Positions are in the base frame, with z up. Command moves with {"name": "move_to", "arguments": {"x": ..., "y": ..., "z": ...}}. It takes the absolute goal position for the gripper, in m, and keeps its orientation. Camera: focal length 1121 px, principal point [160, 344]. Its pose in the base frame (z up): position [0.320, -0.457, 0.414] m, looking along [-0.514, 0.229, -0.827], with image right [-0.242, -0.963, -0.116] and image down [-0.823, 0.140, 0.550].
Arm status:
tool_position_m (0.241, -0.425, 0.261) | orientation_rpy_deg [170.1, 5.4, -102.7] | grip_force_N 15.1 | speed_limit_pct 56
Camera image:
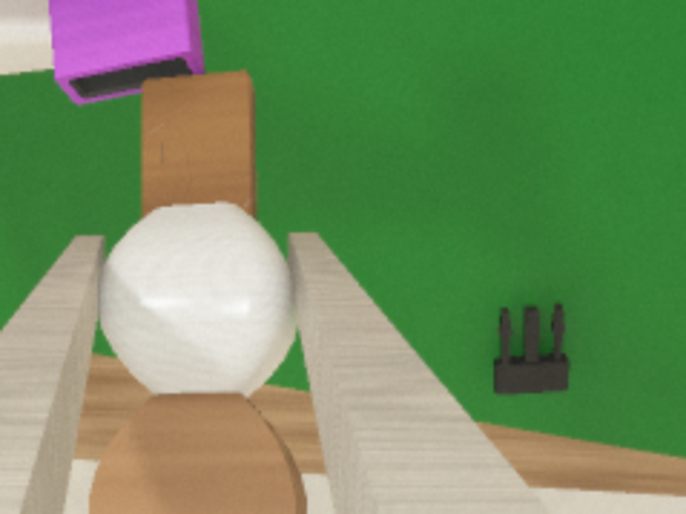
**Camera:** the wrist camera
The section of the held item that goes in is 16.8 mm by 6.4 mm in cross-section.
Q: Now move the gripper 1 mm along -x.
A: {"name": "move_to", "arguments": {"x": 0.240, "y": -0.425, "z": 0.261}}
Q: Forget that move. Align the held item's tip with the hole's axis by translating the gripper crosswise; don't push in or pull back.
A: {"name": "move_to", "arguments": {"x": 0.244, "y": -0.415, "z": 0.264}}
